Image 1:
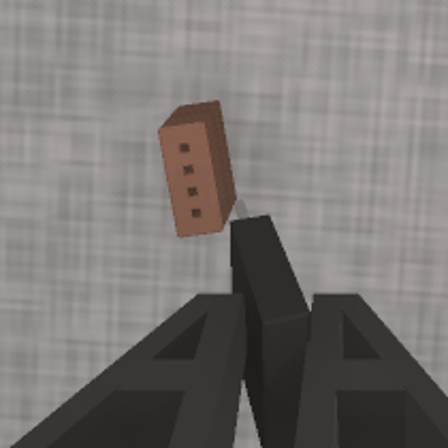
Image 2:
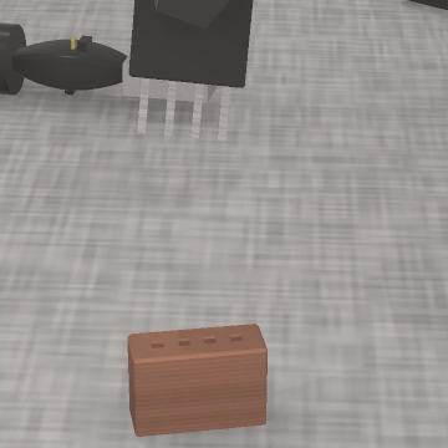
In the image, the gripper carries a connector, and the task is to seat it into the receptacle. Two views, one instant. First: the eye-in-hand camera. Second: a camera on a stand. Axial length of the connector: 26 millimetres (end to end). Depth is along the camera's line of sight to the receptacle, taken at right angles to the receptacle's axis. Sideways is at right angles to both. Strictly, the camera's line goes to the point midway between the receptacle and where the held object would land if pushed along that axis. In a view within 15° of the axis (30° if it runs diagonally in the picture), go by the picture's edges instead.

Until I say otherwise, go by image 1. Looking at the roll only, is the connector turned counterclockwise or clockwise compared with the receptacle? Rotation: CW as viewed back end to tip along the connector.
clockwise

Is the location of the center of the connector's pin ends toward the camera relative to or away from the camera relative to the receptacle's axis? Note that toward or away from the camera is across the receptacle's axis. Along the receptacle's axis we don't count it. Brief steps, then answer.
Image 1: tip at (239, 242), receptacle at (190, 181)
Image 2: tip at (181, 136), receptacle at (197, 340)
Let g be the gap along the axis, d the offset away from image 1's camera, and s the offset to the right in image 1
s ≈ 9.8 mm
In image 1 it looks 3.2 mm out along the axis: 0.43 g + 0.9 d - 0.08 s = 3.2
In image 2 it looks 26.7 mm out along the axis: 0.86 g - 0.23 d + 0.46 s = 26.7
Solving: g = 23.9 mm, d = -7.0 mm
Answer: toward

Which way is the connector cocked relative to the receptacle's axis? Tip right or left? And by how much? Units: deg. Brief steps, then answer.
Tip at (239, 242)
20 mm back along its center line: (274, 347)
If it were straight, that would be at (203, 336)
The difference has a component of 69.9 px right
At about 9.99 px/mm, that's 69.9 / 9.99 = 7.0 mm
Its back end leans asin(7.0 / 20) = 20° that way, so its tip points left
Answer: left, 20°

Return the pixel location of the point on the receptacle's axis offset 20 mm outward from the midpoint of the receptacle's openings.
(152, 241)

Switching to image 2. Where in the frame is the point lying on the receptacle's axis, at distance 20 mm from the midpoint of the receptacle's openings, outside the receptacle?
(196, 204)

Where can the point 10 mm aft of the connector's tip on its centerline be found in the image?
(188, 59)

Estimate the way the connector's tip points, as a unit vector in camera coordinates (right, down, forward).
[-0.10, 0.98, 0.19]

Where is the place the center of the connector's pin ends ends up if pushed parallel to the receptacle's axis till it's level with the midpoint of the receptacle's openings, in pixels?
(182, 297)

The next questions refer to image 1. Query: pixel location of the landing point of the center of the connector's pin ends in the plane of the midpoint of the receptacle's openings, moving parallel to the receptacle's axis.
(267, 169)
